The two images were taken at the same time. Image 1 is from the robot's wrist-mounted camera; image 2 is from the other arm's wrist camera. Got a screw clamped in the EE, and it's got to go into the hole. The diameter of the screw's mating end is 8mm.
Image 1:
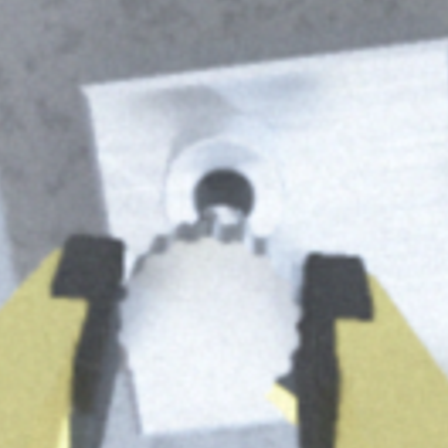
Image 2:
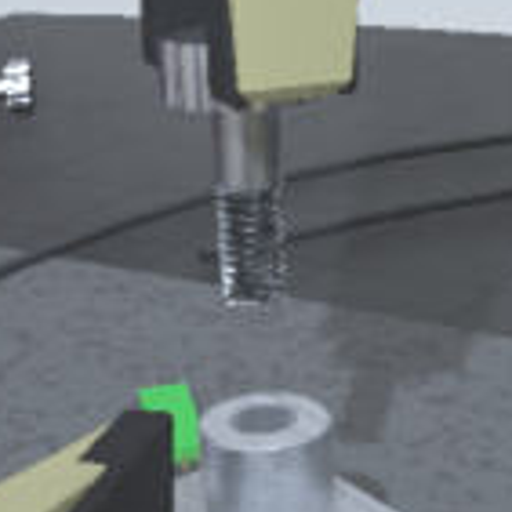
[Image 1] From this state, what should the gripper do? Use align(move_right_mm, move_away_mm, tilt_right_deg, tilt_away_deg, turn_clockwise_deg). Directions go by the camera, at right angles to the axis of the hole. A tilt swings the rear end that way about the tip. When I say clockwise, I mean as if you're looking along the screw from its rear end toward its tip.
align(0.0, 0.0, 1, 1, 0)
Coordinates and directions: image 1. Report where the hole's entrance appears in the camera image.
[223, 198]
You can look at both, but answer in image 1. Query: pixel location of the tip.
[221, 236]
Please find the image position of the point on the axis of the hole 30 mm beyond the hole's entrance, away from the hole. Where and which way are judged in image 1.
[219, 276]
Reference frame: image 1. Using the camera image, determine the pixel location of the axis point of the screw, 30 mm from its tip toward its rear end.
[209, 320]
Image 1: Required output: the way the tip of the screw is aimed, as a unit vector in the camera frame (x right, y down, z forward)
[0.10, -0.26, 0.96]
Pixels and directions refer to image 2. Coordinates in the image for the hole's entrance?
[263, 419]
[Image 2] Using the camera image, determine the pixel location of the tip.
[255, 297]
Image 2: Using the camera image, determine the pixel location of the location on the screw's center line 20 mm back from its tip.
[246, 132]
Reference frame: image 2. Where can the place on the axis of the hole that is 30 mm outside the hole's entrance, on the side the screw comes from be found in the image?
[247, 182]
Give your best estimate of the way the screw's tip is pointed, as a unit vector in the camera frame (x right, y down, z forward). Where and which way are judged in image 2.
[0.01, 0.93, 0.36]
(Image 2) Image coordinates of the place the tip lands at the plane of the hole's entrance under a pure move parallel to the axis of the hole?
[263, 419]
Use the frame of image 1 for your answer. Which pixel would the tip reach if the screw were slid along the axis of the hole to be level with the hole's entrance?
[223, 198]
